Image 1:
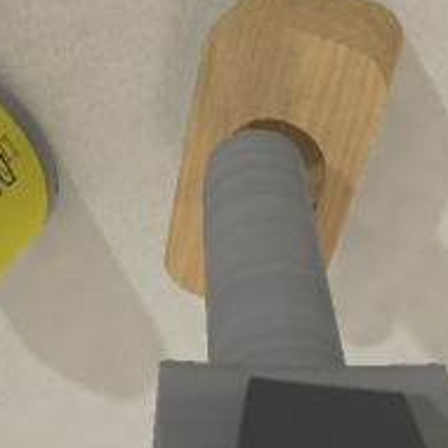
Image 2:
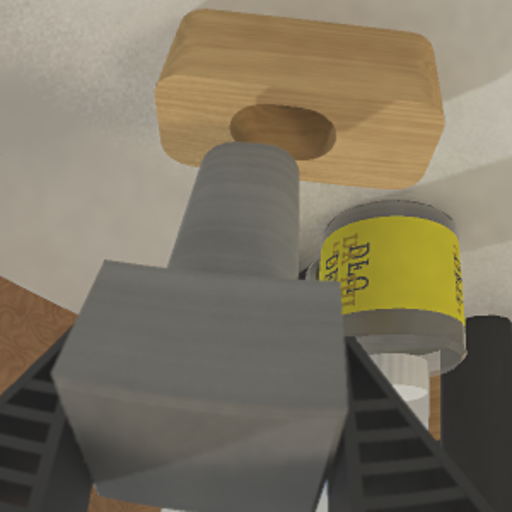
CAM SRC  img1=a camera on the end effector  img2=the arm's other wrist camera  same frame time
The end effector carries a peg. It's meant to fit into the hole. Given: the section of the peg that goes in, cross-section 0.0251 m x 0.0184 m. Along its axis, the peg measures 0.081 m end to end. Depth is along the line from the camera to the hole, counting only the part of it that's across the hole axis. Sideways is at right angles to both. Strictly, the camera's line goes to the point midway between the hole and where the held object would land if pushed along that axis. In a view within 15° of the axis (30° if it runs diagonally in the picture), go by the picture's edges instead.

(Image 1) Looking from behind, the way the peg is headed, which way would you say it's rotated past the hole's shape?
Counterclockwise.
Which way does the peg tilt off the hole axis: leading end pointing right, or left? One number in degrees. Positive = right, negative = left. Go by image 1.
-22
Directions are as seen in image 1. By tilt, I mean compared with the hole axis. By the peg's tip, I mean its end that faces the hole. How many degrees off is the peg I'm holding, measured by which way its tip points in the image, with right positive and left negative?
-22°
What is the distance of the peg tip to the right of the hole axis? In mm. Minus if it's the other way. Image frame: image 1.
-3
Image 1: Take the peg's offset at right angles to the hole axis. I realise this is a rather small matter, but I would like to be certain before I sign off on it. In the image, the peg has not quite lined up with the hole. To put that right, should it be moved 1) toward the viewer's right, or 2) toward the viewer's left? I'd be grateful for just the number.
1
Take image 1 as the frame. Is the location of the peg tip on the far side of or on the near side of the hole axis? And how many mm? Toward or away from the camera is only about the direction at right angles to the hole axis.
6 mm to the near side
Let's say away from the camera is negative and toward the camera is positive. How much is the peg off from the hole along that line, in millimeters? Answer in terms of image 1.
+6 mm
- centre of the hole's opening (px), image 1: [271, 177]
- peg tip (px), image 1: [252, 182]
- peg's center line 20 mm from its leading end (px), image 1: [260, 256]
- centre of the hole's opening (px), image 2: [282, 133]
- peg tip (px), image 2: [249, 174]
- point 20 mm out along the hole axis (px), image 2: [274, 196]
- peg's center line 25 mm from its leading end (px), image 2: [239, 235]
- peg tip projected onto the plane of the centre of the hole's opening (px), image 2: [256, 134]
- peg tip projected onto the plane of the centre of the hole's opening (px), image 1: [271, 148]
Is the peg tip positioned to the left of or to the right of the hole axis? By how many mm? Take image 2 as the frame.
7 mm left
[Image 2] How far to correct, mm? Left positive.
-7 mm
